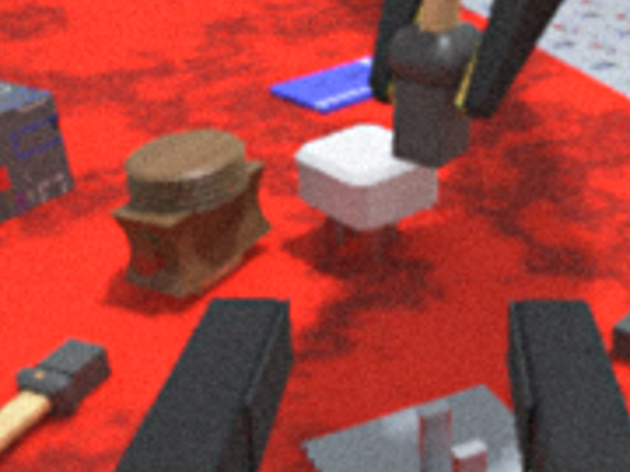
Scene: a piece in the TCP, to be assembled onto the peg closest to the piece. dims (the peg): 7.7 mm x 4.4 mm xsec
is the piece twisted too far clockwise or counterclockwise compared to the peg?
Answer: counterclockwise
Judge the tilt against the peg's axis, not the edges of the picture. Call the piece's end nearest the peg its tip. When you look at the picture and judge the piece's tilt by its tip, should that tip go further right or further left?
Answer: The tip should go further right.
